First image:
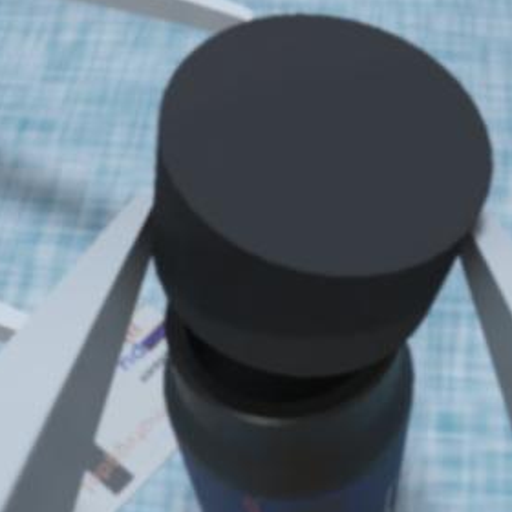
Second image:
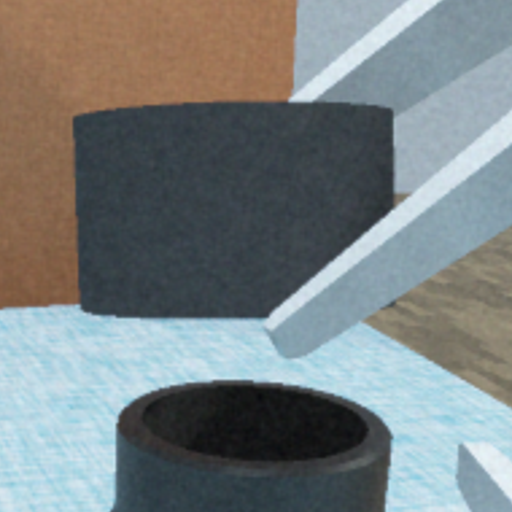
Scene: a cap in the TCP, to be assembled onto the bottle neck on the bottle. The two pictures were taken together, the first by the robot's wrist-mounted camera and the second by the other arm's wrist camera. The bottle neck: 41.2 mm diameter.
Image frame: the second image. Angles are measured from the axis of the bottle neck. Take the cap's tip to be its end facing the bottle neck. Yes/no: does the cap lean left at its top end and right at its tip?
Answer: yes
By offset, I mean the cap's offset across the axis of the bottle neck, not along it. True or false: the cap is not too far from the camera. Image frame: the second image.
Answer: False
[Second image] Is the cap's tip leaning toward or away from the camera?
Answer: It's leaning toward the camera.
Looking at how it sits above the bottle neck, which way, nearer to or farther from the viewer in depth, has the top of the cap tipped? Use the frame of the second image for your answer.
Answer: Away from the viewer
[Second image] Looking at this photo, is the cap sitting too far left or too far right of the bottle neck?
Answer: It's sitting too far left.
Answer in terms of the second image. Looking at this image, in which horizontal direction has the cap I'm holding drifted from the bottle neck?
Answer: To the left.
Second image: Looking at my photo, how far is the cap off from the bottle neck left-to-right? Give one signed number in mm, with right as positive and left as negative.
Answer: -3.5 mm
